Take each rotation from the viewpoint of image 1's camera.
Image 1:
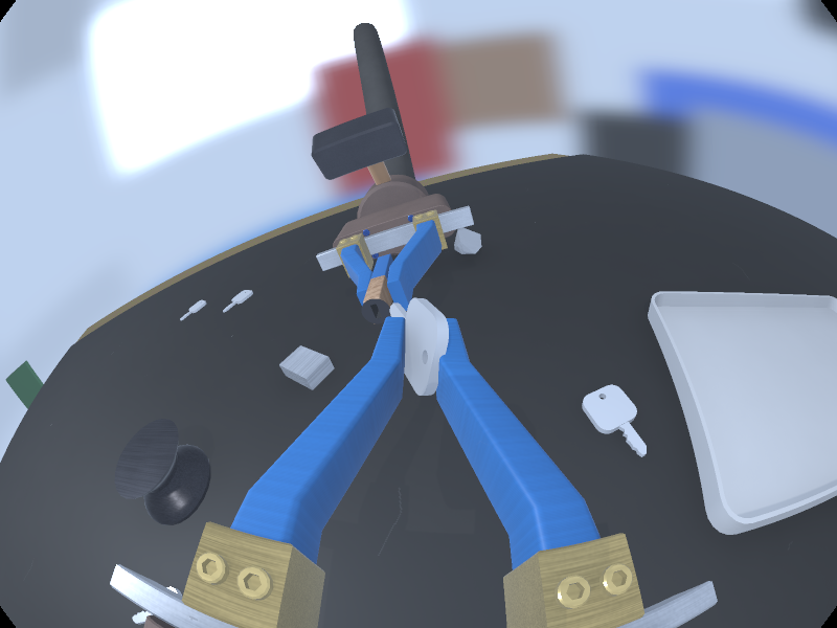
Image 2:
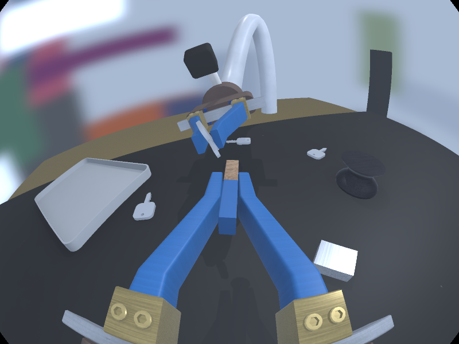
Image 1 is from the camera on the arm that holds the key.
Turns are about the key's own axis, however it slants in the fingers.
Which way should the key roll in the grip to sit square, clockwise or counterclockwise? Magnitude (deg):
Counterclockwise, 9.9°
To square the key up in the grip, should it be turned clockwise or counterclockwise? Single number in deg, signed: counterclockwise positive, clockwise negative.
+9.9
